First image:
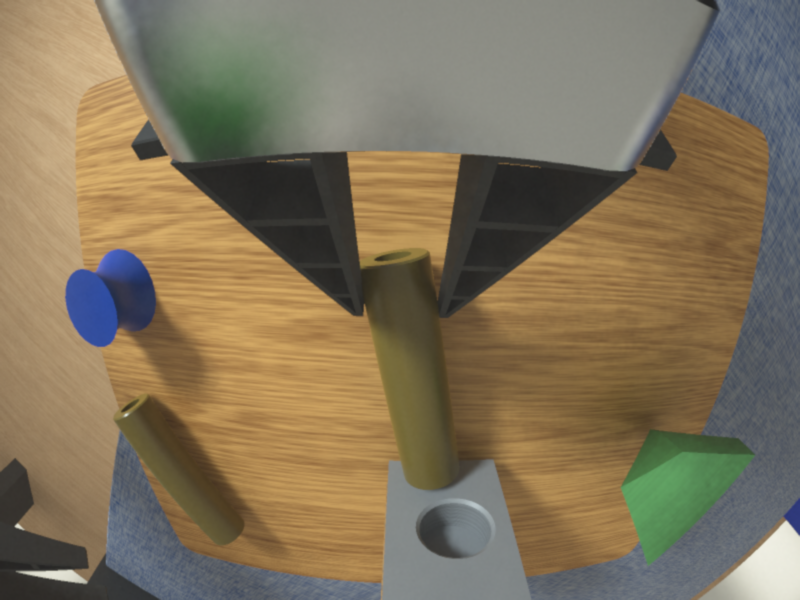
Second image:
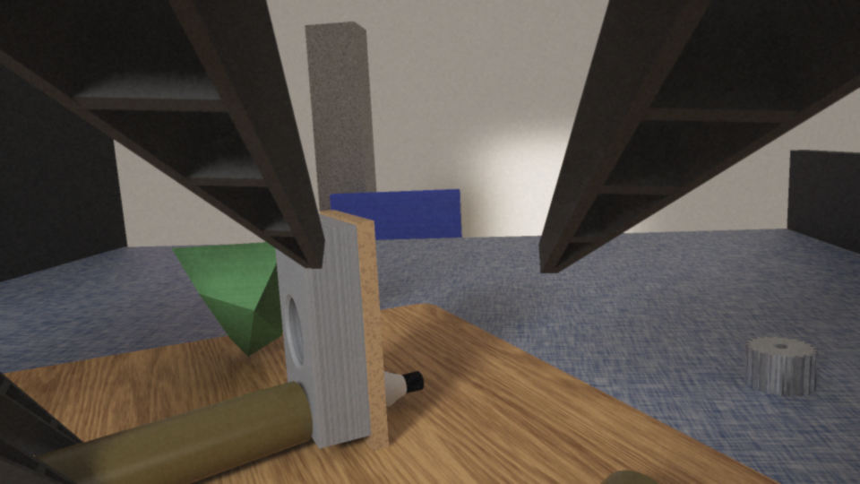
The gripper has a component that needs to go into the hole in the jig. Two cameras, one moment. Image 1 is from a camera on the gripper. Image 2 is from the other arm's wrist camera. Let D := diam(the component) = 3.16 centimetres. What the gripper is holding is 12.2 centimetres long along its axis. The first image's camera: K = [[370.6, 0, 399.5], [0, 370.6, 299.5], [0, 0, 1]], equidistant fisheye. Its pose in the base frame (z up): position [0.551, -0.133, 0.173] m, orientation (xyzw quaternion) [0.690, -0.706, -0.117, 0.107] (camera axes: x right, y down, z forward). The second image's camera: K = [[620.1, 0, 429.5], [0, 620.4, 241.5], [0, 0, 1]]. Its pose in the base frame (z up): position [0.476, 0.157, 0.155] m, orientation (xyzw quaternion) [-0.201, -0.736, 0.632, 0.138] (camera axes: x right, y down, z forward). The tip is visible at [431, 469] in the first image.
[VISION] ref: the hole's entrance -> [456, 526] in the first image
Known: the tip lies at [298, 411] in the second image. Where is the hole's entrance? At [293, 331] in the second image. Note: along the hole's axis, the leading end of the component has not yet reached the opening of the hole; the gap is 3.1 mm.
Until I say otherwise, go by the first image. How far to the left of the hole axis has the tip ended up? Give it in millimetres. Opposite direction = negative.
16.9

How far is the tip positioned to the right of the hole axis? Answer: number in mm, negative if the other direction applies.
-16.9

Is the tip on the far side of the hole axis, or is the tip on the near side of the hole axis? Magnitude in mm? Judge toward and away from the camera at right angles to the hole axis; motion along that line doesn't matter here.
far side, 36.9 mm

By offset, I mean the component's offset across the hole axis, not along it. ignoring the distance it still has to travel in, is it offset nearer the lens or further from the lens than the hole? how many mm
further from the lens, 36.9 mm
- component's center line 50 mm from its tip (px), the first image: [418, 398]
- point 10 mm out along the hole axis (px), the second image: [274, 335]
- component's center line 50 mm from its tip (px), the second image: [200, 442]
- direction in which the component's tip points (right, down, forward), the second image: [0.80, -0.14, 0.58]
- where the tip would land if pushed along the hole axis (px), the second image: [304, 409]
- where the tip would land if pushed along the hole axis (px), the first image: [431, 473]
